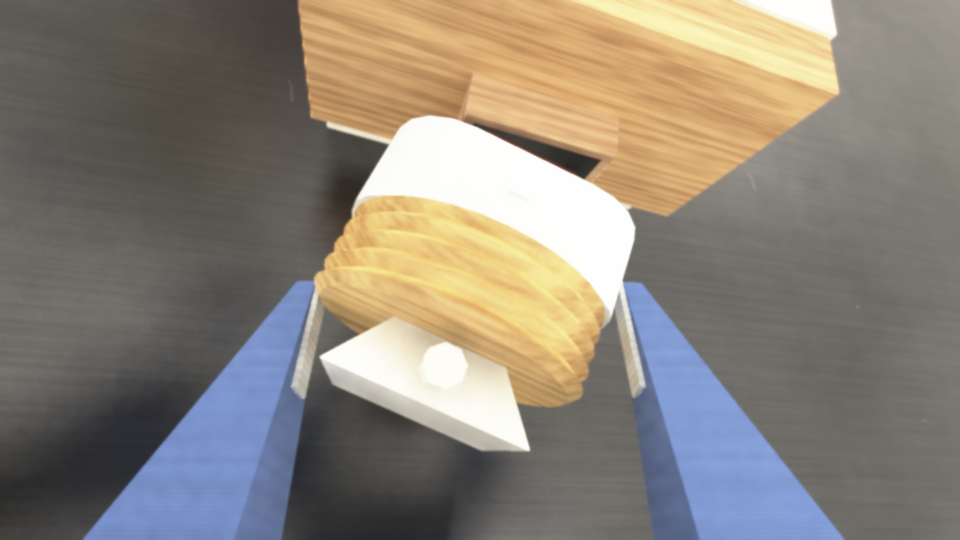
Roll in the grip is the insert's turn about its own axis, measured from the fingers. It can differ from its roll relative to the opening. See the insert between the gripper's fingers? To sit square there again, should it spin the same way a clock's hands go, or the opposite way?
It should spin the opposite way to a clock's hands, by 12°.
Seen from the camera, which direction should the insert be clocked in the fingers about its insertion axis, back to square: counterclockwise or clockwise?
counterclockwise
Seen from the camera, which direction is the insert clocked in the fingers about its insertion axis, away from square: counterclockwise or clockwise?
clockwise
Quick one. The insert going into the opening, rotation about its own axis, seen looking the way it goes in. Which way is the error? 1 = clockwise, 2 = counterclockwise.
2
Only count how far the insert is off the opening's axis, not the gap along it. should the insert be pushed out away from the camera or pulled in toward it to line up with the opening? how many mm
pushed out away from the camera, 11.4 mm
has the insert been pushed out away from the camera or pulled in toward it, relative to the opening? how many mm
pulled in toward the camera, 11.4 mm
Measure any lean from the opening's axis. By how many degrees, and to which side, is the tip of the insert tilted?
13° to the right
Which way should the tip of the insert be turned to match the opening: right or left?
Left
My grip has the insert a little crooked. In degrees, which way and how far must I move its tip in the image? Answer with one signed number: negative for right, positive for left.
13°
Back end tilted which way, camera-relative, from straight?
Toward the camera.
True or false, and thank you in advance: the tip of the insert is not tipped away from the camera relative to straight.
False
